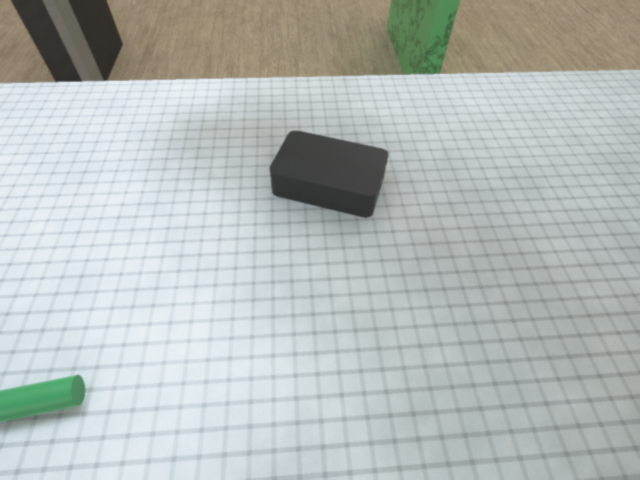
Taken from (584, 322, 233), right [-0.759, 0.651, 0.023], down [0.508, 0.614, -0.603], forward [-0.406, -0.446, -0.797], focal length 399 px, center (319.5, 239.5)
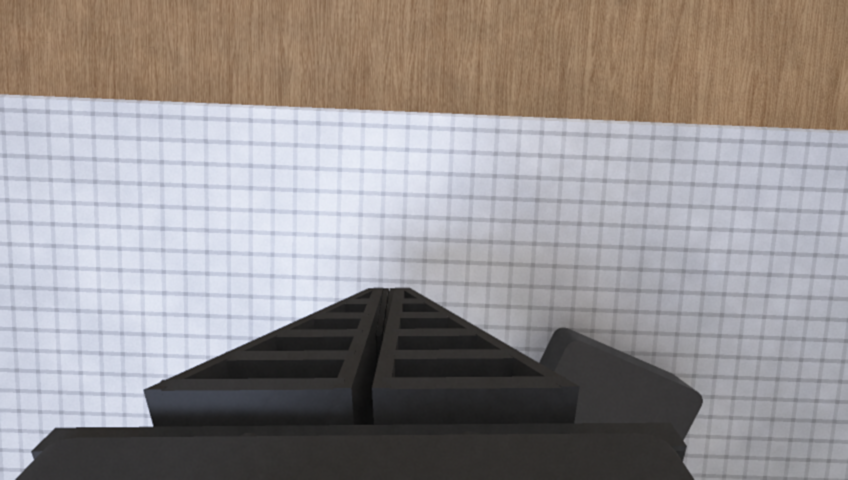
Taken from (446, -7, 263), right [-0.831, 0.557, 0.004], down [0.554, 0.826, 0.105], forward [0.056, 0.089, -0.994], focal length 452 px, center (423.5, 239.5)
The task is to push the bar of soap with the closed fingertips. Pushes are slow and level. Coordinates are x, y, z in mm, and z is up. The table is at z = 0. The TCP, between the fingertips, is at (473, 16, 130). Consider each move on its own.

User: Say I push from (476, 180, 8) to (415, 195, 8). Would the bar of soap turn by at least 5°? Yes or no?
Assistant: Yes

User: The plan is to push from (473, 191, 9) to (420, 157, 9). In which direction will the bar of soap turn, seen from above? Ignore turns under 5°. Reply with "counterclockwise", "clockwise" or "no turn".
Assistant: counterclockwise

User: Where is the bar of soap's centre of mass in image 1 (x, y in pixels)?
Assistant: (329, 172)
